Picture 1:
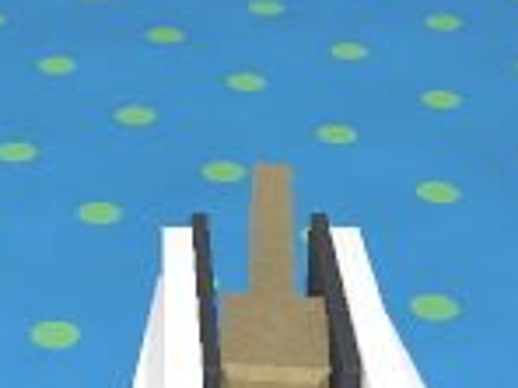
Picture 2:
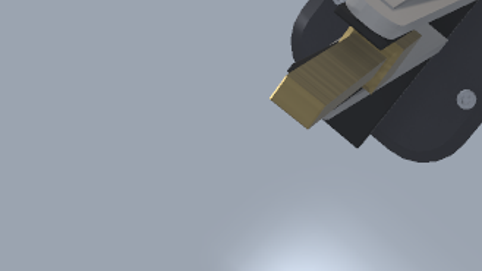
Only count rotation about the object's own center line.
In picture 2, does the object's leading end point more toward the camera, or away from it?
Toward
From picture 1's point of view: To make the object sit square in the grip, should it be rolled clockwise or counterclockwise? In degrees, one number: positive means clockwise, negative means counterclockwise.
-1.6
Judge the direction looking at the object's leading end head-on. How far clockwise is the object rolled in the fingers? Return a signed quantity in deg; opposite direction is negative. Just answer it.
-1.6
